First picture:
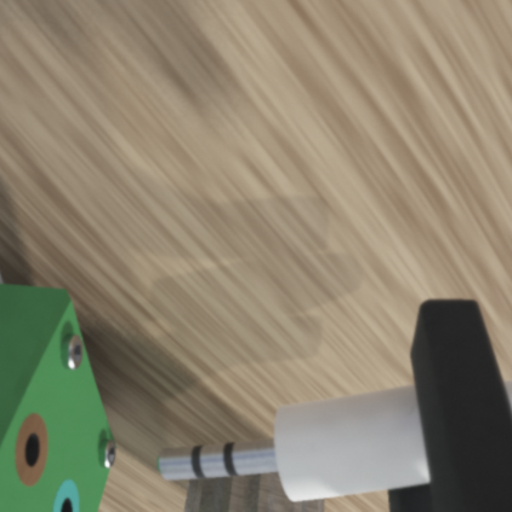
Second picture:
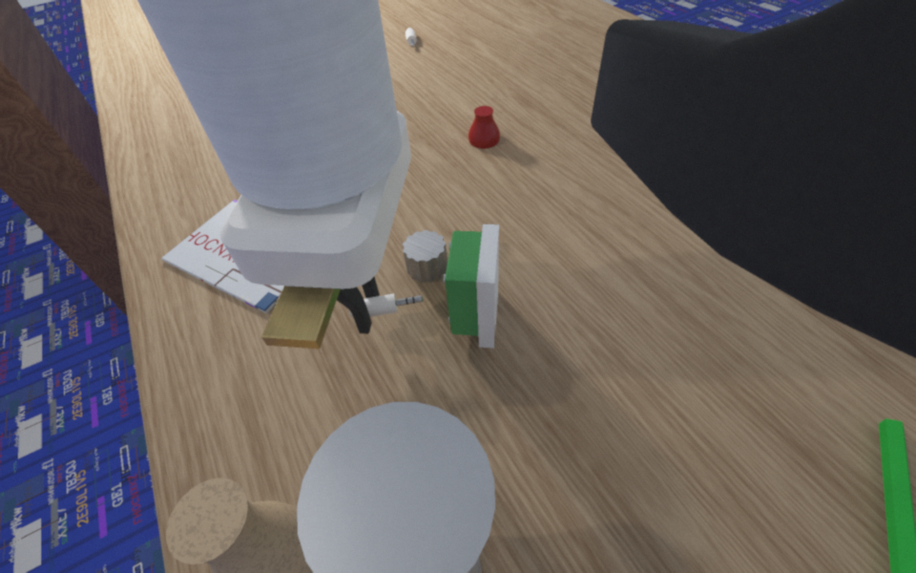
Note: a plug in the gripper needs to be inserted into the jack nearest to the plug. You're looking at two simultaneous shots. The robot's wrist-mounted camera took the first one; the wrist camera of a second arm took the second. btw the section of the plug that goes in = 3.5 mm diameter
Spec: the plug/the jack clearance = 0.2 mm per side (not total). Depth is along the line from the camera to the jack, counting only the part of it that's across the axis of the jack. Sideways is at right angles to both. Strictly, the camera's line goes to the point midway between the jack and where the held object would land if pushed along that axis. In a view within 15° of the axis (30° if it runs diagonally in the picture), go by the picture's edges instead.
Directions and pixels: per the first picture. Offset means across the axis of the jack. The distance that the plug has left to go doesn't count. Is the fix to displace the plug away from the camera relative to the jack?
No
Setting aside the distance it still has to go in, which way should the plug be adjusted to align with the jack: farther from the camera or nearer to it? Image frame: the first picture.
Nearer
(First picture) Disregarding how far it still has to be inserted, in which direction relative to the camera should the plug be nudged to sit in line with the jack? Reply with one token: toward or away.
toward
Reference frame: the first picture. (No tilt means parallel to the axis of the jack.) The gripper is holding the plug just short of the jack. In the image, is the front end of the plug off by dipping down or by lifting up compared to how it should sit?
down
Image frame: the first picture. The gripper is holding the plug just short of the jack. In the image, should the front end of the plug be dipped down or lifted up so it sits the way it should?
up
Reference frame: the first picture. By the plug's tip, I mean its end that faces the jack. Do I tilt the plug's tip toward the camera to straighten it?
Yes.
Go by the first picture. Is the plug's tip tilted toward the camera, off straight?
No.
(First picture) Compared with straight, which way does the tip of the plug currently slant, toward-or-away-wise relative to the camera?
Away from the camera
